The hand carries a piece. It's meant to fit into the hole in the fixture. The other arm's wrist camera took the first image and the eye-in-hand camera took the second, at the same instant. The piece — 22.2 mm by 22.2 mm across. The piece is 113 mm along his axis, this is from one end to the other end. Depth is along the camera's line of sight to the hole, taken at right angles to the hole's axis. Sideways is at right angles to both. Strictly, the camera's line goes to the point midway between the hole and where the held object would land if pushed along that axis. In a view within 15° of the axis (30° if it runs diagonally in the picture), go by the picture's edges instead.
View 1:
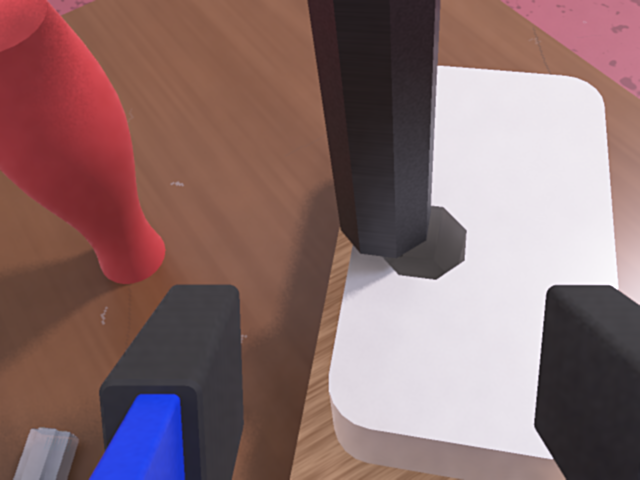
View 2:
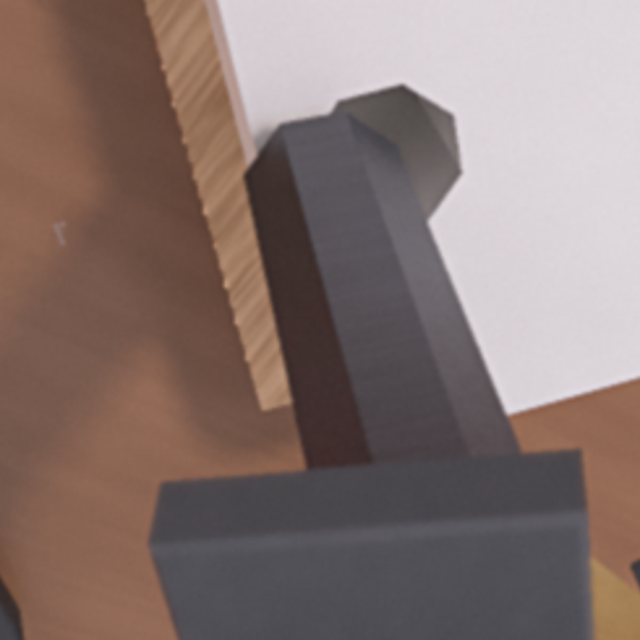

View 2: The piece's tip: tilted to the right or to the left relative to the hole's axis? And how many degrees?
Right, 3 degrees
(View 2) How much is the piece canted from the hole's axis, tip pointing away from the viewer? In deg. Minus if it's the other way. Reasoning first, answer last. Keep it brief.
If it were straight, the piece would be seen about 29° from end-on
It's seen about 26° from end-on
Its tail end leans 29 - 26 = 3° toward the viewer, so its tip points away from the viewer
=> +3
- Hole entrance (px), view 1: [421, 239]
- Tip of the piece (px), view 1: [385, 221]
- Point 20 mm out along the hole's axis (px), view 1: [428, 194]
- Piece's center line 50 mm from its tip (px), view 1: [378, 67]
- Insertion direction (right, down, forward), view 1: [0.06, 0.54, 0.84]
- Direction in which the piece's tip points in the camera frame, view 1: [0.11, 0.58, 0.80]
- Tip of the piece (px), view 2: [325, 189]
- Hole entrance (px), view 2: [384, 164]
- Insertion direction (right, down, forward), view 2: [-0.27, -0.64, 0.72]
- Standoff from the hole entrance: 5.0 mm
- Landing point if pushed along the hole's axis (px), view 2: [318, 173]
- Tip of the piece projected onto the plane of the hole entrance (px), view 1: [385, 231]
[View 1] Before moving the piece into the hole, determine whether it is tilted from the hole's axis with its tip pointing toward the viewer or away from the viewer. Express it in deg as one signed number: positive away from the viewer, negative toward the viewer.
-3
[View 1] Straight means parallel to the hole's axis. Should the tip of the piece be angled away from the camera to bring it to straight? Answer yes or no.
yes
